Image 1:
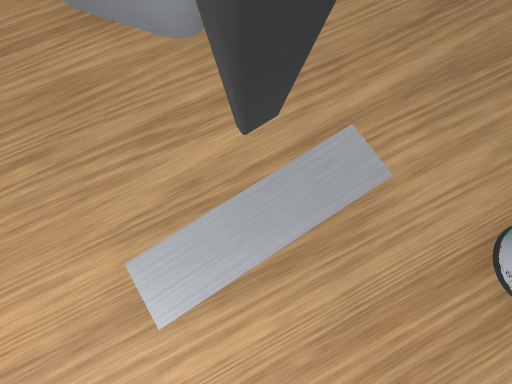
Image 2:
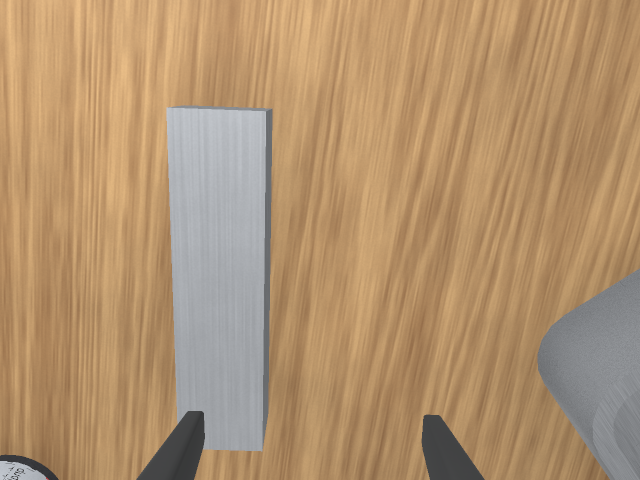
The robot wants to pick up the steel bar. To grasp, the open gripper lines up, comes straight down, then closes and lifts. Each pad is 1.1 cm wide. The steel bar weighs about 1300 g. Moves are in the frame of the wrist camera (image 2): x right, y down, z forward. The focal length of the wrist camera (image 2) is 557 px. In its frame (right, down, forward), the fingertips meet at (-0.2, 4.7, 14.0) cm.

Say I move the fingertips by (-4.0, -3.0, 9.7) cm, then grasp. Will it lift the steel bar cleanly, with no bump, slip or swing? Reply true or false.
true

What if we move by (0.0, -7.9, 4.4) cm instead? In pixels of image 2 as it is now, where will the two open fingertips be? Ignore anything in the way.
(232, 144) and (397, 147)

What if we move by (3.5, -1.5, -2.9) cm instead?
(351, 398) and (627, 403)

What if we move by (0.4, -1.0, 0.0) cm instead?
(218, 386) and (436, 390)
